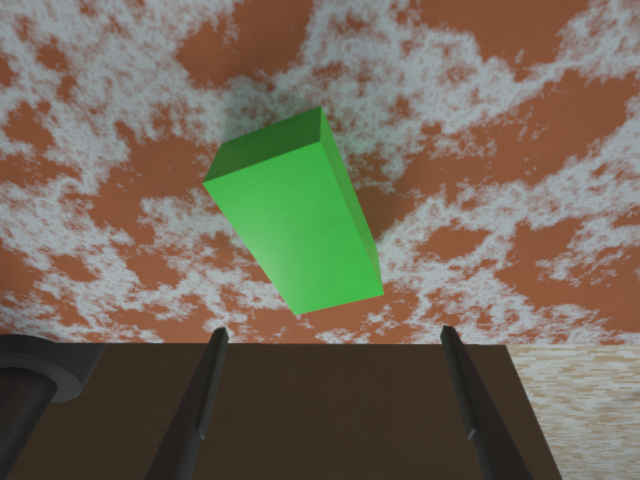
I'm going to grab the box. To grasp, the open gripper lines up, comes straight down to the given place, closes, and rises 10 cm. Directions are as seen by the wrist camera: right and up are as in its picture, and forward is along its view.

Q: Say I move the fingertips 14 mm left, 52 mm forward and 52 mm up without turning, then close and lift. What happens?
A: It's held firmly, and lifts cleanly.
